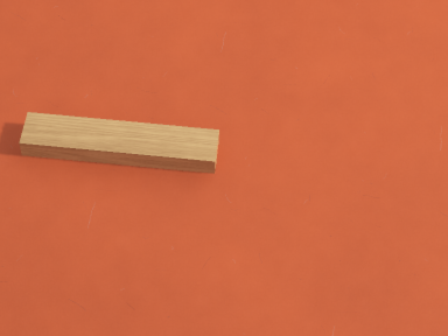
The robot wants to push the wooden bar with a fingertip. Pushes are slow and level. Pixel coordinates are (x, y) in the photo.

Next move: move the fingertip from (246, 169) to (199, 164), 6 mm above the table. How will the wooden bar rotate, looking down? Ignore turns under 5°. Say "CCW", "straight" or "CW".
straight
